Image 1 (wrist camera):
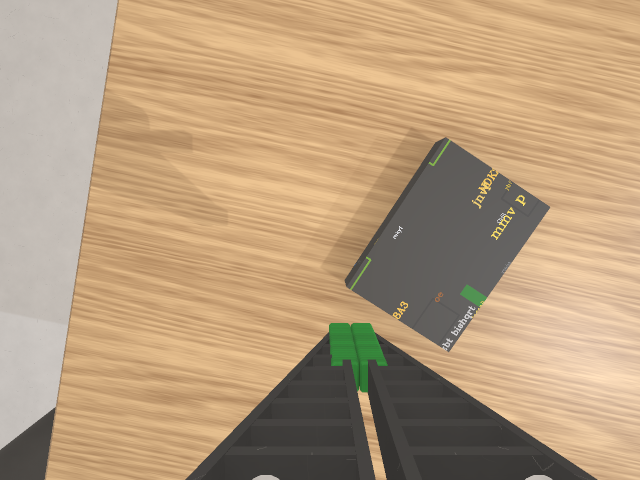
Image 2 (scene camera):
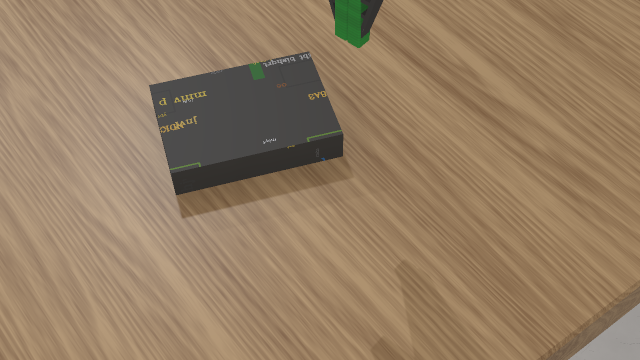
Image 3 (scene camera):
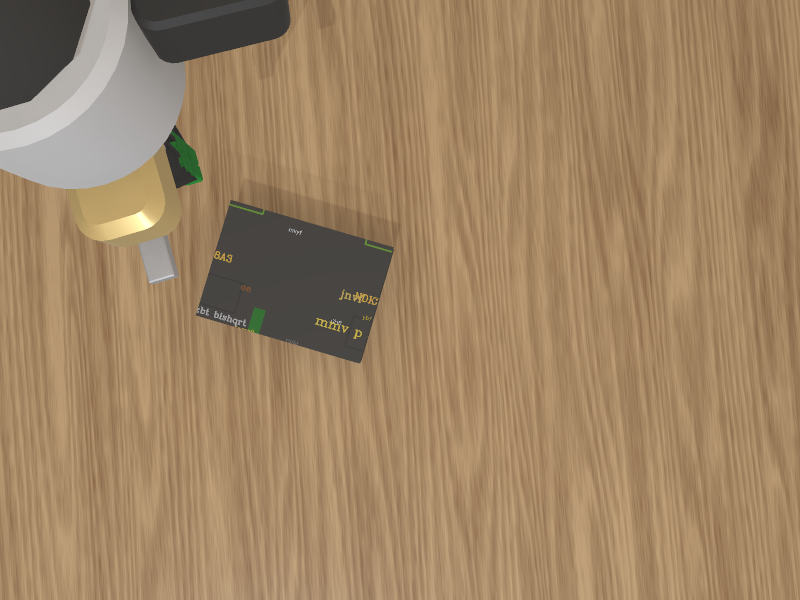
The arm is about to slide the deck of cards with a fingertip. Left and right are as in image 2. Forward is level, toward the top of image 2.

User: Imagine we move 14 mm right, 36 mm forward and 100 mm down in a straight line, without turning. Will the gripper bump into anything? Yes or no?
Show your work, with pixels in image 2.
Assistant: Path of the gripper's tip: (352, 37) to (372, 123)
Height above the table: 87 mm to -13 mm
After 94 mm, a finger hits the table at (364, 105).
Answer: Yes
